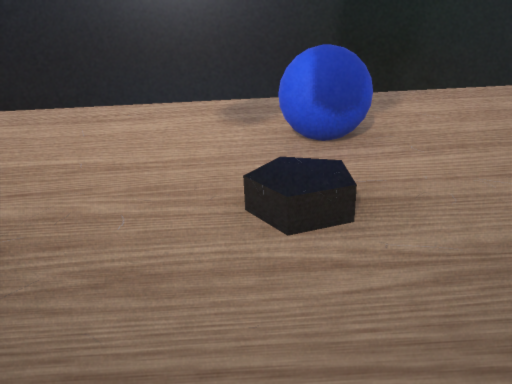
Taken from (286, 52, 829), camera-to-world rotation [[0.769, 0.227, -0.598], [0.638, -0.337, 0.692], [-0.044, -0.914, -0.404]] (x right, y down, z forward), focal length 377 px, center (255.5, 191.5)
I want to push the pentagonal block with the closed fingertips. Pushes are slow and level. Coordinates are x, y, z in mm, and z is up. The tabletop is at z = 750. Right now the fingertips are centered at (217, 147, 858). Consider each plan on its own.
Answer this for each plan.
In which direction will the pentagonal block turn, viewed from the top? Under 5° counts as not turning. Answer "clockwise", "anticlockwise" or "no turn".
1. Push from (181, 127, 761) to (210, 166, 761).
anticlockwise
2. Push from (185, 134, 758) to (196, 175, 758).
no turn
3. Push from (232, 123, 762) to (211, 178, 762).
anticlockwise
